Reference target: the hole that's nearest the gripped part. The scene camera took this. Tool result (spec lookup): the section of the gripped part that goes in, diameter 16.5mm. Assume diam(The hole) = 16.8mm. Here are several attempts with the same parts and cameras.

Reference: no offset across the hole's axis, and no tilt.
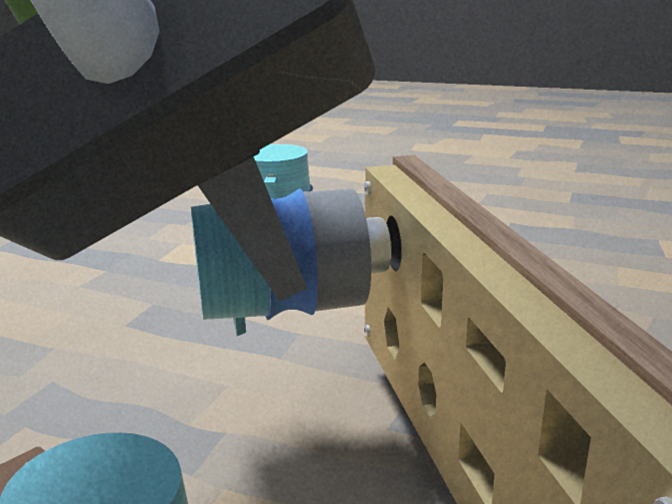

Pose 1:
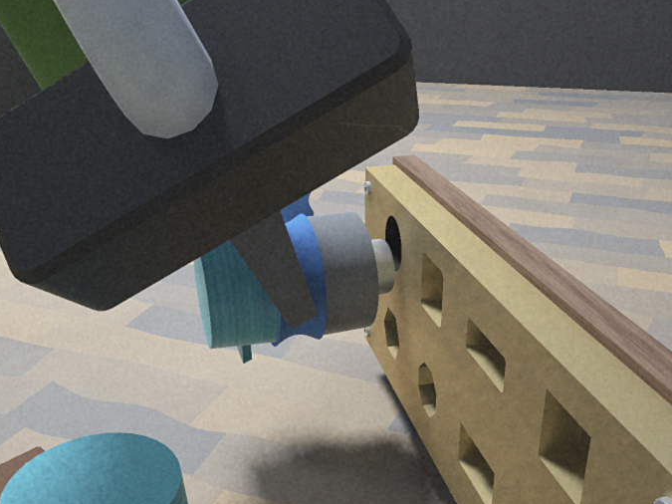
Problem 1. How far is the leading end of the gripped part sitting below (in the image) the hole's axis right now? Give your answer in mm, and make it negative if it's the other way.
6.4
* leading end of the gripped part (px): (385, 265)
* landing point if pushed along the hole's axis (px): (394, 264)

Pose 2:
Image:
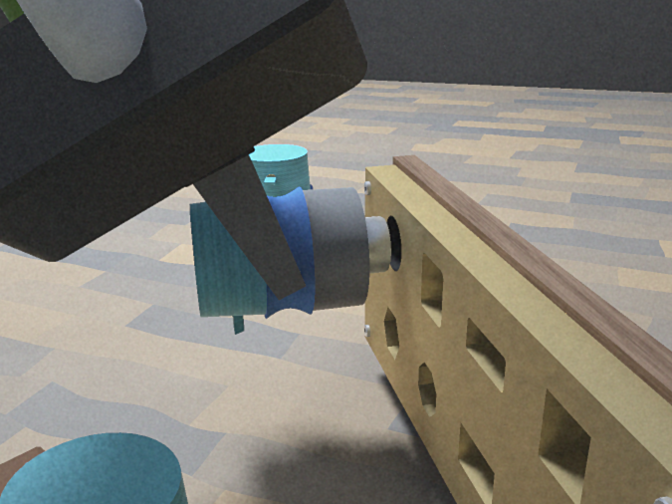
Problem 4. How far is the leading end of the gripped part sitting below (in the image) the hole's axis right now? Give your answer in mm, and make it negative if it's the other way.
-0.1
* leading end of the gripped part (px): (384, 244)
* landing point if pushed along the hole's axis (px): (395, 243)

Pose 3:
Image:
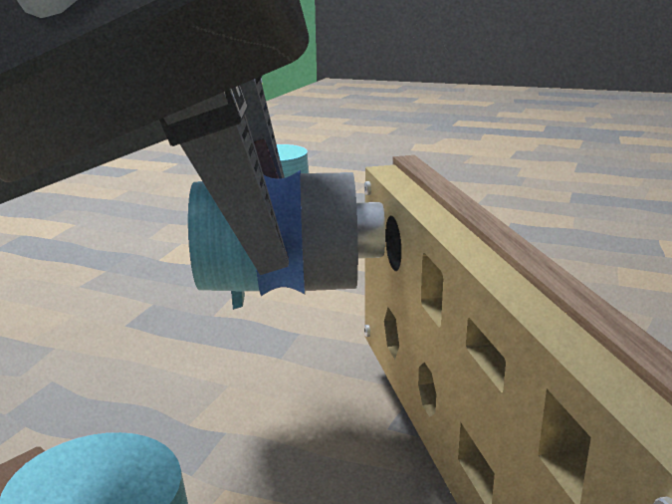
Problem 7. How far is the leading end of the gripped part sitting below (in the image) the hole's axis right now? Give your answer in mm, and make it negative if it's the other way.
-4.3
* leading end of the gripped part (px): (382, 229)
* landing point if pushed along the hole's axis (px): (391, 229)

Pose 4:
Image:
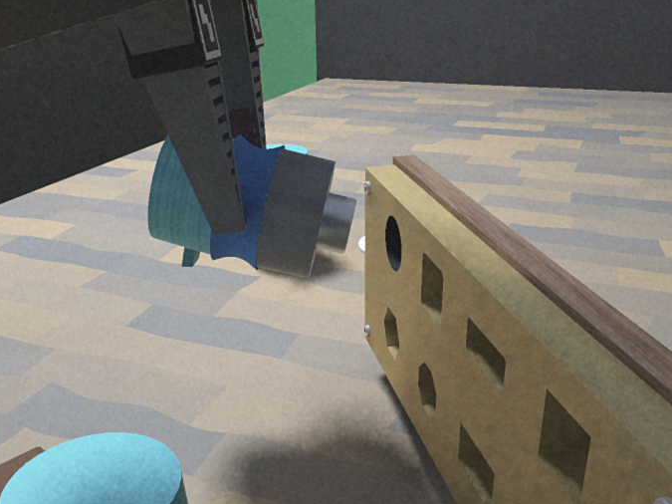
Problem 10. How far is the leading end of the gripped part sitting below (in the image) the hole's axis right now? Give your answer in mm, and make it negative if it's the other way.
-6.1
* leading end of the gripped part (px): (350, 226)
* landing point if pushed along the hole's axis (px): (394, 222)
